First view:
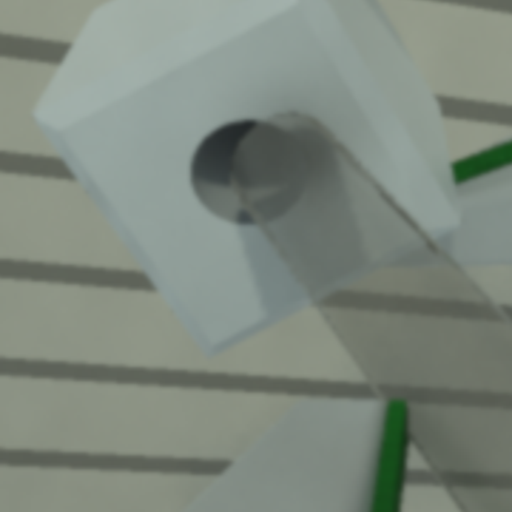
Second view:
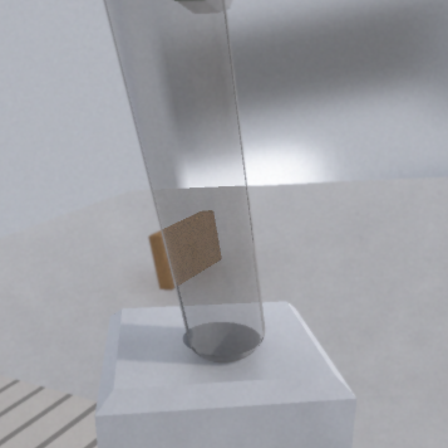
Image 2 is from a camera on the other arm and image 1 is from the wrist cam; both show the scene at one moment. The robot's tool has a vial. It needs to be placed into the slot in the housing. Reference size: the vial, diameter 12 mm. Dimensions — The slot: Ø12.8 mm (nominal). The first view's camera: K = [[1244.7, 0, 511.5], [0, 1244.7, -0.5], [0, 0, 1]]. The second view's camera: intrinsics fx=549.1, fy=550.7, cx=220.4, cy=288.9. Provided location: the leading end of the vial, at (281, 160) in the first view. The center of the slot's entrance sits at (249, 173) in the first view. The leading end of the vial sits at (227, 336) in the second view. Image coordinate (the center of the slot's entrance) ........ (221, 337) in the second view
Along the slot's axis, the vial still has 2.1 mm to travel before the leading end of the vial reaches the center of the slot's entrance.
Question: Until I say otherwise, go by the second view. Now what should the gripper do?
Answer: Swing the vial's back end 8.0 degrees right and 19.8 degrees farther from the camera, pivoting on its leading end. Shift the vial 0.9 mm left and 4.2 mm farther from the camera. Then push it straight in.
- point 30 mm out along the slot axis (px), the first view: (225, 321)
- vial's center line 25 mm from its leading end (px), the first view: (370, 268)
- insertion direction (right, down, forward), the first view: [-0.13, -0.30, 0.94]
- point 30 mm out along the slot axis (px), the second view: (222, 148)
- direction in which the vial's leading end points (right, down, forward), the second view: [0.14, 0.76, 0.63]
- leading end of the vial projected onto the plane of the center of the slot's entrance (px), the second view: (227, 349)
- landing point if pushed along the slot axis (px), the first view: (282, 152)
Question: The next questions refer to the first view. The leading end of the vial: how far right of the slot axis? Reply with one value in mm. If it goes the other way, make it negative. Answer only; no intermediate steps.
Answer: 3.2
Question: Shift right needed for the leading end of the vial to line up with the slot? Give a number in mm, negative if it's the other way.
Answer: -3.2
